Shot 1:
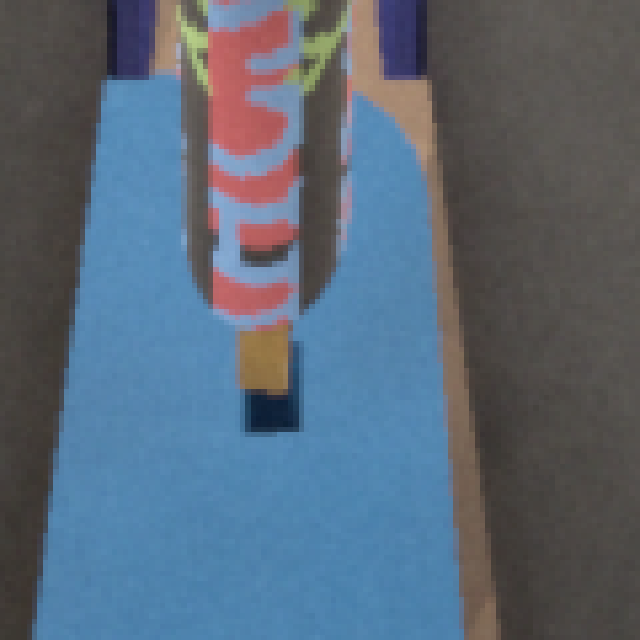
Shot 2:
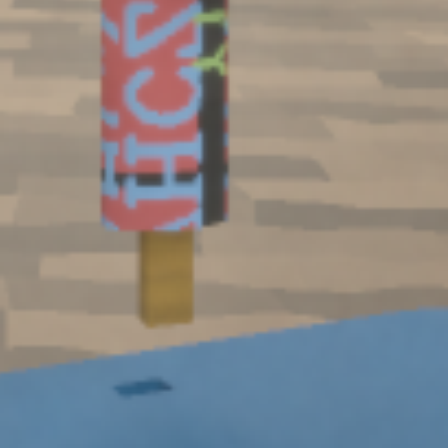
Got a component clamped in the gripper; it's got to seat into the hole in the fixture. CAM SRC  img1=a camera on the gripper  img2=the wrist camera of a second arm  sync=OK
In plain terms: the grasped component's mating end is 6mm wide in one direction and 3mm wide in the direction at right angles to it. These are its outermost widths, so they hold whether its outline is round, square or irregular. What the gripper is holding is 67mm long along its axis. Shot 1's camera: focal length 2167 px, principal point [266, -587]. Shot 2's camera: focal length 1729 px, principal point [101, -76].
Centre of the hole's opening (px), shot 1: [272, 386]
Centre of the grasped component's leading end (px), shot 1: [266, 350]
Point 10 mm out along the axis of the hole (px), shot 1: [266, 286]
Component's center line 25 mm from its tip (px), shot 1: [266, 66]
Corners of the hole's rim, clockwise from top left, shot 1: [243, 342], [300, 341], [301, 432], [242, 434]
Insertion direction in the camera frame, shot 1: [0.03, 0.87, 0.50]
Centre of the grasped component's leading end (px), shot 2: [165, 322]
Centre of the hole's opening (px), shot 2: [142, 387]
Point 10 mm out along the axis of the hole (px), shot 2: [143, 307]
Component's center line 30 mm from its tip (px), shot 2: [165, 77]
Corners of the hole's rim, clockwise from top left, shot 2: [110, 386], [160, 378], [174, 389], [123, 397]
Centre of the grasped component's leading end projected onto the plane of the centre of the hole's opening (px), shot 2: [165, 384]
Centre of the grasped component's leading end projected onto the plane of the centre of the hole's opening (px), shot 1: [270, 429]

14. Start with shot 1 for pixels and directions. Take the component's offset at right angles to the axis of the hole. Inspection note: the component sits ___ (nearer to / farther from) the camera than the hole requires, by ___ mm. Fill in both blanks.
Nearer to, 3.1 mm

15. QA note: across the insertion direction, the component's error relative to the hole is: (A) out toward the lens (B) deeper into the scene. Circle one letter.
A

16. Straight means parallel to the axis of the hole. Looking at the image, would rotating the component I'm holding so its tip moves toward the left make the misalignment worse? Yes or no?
Yes

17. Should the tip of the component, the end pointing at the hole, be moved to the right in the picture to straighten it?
Yes
